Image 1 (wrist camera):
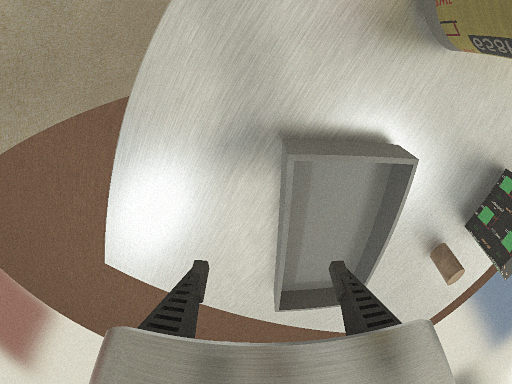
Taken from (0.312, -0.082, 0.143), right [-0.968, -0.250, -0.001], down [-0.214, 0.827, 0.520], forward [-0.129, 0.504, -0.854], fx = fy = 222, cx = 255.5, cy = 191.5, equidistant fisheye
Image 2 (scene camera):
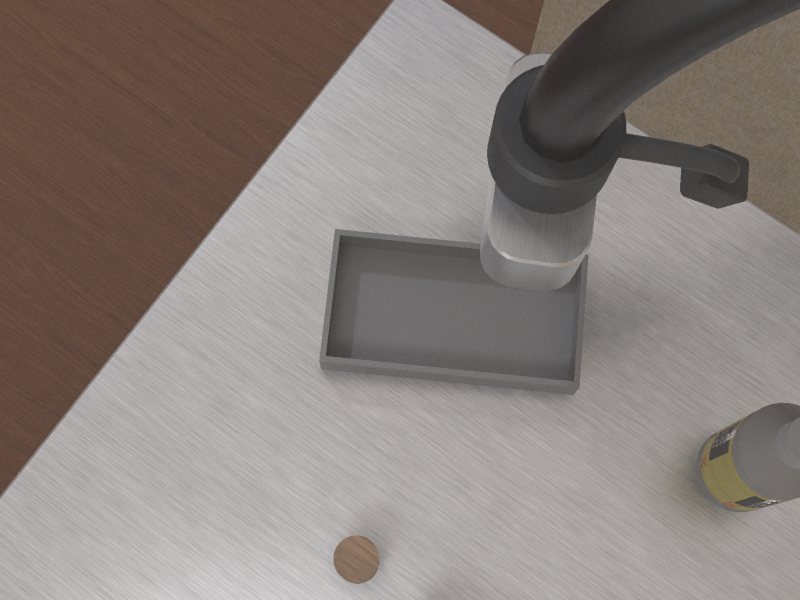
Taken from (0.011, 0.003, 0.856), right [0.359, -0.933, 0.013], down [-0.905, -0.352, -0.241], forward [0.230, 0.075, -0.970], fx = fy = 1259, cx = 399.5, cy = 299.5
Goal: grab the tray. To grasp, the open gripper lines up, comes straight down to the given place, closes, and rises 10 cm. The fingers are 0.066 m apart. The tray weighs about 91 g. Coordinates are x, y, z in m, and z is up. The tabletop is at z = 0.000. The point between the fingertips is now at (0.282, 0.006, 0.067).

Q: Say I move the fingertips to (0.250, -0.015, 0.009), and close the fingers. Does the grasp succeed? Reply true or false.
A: true

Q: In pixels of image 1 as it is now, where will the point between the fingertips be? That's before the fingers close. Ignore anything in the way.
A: (316, 190)

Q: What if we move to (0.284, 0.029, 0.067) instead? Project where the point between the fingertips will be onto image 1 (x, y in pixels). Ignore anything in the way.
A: (255, 288)

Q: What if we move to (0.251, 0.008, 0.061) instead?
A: (317, 266)
